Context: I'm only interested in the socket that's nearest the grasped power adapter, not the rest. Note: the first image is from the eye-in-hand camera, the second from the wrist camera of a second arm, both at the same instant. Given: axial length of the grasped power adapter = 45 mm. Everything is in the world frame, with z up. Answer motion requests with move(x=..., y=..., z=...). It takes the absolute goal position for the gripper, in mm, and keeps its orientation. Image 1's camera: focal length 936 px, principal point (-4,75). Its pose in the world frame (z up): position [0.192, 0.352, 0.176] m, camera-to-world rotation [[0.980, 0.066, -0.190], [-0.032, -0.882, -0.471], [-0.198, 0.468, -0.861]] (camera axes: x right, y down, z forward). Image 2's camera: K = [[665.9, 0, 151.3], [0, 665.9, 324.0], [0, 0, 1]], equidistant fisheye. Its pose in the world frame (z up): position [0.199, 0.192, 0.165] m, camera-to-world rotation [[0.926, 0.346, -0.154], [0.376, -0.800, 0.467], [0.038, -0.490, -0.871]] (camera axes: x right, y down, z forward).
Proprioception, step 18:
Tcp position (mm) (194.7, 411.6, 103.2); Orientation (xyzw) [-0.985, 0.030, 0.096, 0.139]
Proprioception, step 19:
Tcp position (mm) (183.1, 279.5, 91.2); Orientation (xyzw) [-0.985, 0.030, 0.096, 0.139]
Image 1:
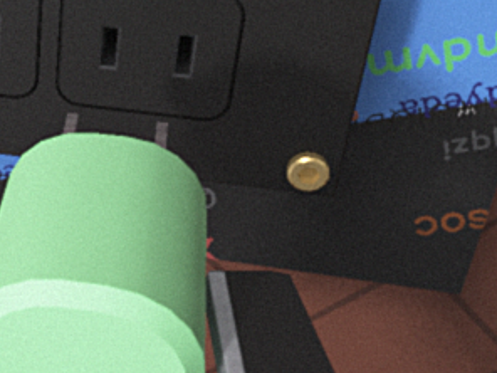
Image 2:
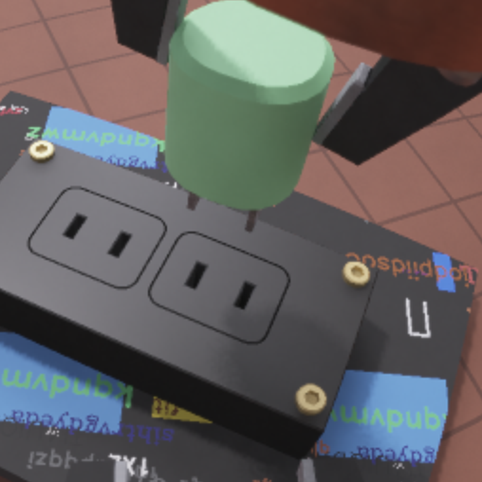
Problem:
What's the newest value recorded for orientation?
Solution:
[-0.985, 0.030, 0.096, 0.139]
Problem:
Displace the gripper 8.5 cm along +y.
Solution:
move(x=183.1, y=364.5, z=91.2)
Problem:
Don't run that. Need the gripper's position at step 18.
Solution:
(194.7, 411.6, 103.2)
